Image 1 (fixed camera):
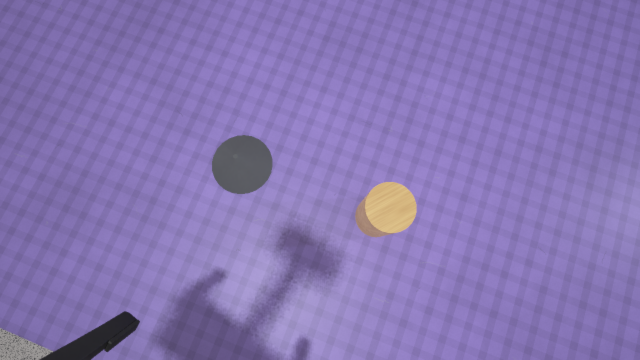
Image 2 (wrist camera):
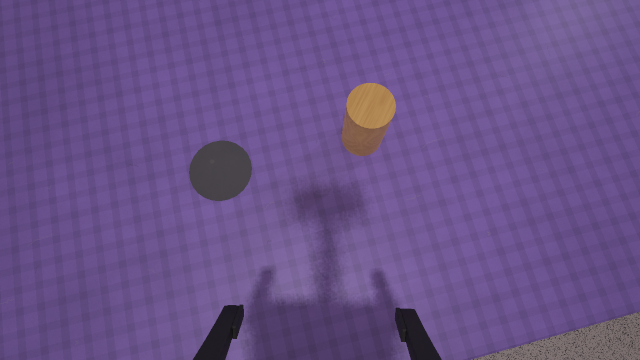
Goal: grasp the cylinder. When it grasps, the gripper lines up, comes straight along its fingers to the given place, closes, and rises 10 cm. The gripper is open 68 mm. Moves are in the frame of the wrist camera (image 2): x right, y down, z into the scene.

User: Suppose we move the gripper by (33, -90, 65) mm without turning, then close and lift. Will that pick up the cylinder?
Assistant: No

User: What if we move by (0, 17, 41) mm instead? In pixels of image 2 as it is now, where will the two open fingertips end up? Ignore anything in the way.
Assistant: (258, 315) and (380, 317)

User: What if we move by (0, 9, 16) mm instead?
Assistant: (250, 317) and (388, 319)

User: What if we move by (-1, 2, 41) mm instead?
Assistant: (256, 288) and (379, 290)

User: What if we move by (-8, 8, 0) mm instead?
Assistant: (227, 326) and (378, 329)

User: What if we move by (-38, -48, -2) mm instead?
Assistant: (157, 204) and (309, 207)

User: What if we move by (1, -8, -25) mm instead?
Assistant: (232, 312) and (409, 316)

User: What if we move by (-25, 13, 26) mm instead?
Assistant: (205, 317) and (336, 319)
